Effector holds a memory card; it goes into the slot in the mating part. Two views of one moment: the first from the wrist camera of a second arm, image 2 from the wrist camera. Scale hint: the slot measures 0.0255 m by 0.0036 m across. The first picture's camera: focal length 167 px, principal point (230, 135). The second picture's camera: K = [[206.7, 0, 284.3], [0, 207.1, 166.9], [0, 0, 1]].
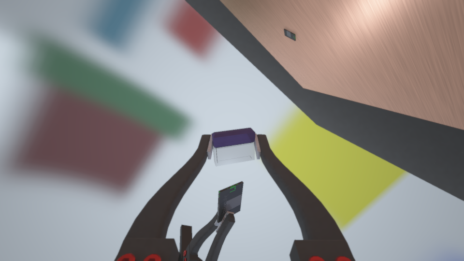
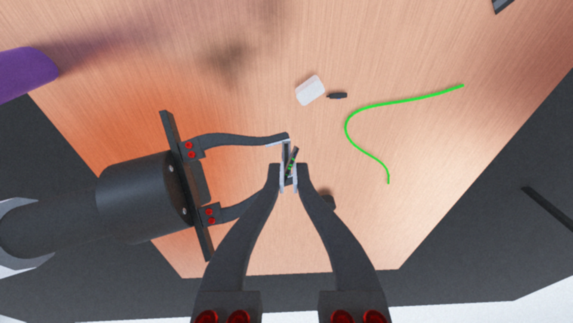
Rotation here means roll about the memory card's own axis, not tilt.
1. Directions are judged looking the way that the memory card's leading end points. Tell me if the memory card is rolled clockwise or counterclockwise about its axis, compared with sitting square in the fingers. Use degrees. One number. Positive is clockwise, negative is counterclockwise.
23
